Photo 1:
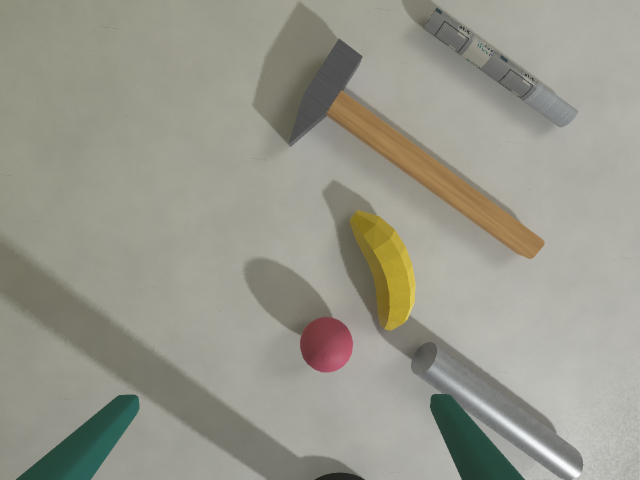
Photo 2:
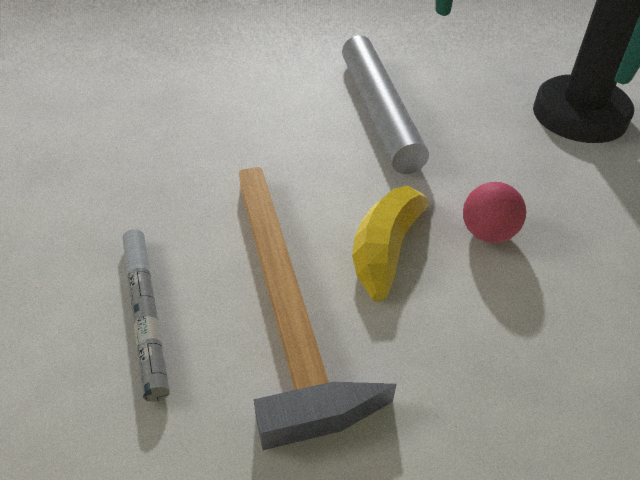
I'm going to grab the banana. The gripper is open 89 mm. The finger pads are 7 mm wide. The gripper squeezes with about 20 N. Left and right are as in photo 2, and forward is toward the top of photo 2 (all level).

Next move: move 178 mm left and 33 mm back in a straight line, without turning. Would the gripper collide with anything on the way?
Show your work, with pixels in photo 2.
Path of the gripper's tip: (526, 44) to (141, 75)
Height above the table: 203 mm to 203 mm
Nothing is in the way.
Answer: No
